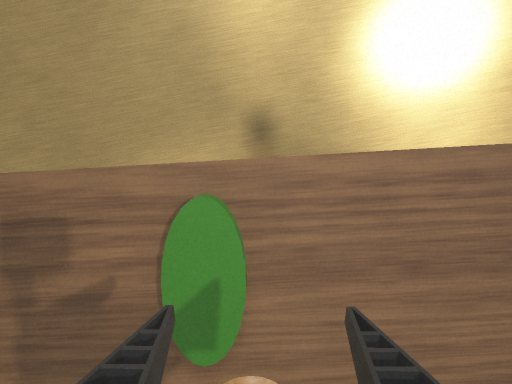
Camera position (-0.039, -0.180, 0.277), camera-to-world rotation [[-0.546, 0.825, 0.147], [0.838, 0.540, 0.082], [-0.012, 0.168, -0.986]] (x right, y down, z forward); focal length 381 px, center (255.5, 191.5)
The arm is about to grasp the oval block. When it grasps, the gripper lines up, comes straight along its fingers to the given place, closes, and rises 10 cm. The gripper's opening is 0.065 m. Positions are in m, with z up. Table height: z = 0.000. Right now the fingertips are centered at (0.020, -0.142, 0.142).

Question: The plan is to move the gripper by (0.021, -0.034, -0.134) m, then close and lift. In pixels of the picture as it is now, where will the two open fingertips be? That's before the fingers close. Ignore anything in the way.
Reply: (161, 223) and (250, 223)

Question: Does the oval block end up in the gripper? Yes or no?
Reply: Yes

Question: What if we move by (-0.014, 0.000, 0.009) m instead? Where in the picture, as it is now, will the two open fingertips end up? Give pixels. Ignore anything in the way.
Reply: (189, 294) and (374, 296)

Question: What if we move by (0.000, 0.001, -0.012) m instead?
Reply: (182, 299) and (340, 301)
